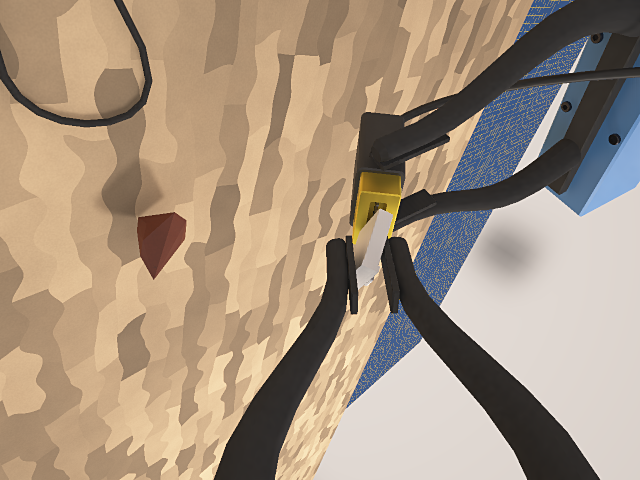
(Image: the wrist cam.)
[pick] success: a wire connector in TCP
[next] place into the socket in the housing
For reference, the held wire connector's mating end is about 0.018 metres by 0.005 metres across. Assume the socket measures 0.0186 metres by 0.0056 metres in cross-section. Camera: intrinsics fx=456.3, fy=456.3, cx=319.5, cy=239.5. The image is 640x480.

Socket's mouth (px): (374, 221)
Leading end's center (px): (375, 223)
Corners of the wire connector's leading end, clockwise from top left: (379, 207), (393, 214), (372, 237), (359, 231)
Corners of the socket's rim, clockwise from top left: (370, 201), (387, 203), (379, 240), (363, 238)
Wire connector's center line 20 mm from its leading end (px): (359, 274)
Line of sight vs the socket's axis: 47°
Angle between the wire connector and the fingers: 30°
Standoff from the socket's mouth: 0.25 cm
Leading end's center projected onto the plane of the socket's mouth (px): (376, 217)
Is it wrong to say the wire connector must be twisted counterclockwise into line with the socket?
No
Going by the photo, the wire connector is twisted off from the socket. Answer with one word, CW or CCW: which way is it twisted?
CW
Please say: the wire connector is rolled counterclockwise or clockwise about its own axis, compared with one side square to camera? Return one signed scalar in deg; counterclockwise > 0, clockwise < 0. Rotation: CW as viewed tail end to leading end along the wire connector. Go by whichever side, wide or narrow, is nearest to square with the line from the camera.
-14
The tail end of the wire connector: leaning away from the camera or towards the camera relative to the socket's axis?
Away
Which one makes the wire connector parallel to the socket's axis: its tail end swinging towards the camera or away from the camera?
Towards
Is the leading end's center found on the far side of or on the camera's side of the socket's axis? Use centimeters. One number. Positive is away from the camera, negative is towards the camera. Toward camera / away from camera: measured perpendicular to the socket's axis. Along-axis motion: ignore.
-0.20
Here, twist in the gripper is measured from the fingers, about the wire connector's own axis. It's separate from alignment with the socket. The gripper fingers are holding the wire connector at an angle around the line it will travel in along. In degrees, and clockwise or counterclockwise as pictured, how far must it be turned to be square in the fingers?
18 degrees, counterclockwise
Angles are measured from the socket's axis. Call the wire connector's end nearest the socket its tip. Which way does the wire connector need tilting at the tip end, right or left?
Left
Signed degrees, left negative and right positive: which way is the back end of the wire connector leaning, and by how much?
-13°
